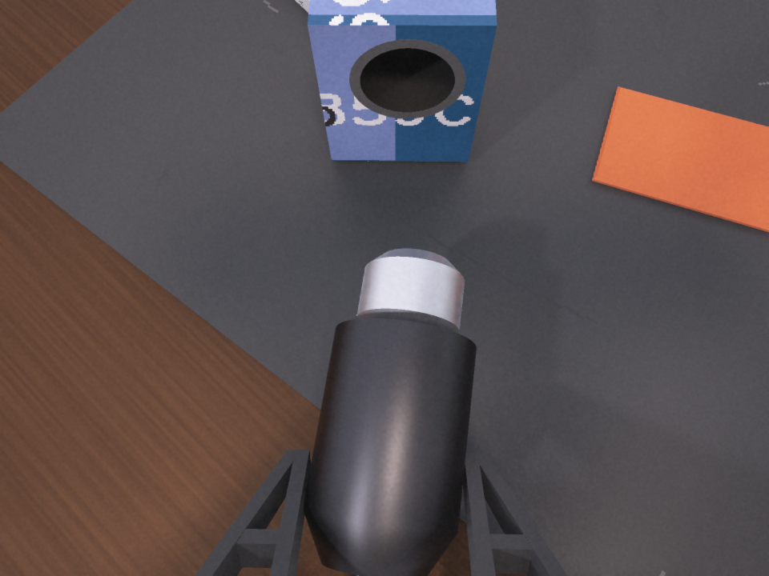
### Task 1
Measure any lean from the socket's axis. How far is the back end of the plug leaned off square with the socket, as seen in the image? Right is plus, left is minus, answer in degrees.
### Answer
-7°
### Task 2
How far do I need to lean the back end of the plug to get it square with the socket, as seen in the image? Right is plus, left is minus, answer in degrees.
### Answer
7°
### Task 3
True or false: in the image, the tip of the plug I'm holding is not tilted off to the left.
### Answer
True
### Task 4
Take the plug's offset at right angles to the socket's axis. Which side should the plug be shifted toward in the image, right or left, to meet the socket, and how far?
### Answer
Left, 2 mm
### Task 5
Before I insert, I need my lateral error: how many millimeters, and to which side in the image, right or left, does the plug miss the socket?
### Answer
2 mm, right
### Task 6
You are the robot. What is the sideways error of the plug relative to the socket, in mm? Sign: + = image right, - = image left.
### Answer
+2 mm
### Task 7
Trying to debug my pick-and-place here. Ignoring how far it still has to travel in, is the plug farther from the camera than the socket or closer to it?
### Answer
Farther
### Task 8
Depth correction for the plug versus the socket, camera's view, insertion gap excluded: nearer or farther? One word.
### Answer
nearer
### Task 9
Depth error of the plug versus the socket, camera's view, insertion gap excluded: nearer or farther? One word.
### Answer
farther
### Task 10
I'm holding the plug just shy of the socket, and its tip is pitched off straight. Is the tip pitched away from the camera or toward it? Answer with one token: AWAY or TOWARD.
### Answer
TOWARD
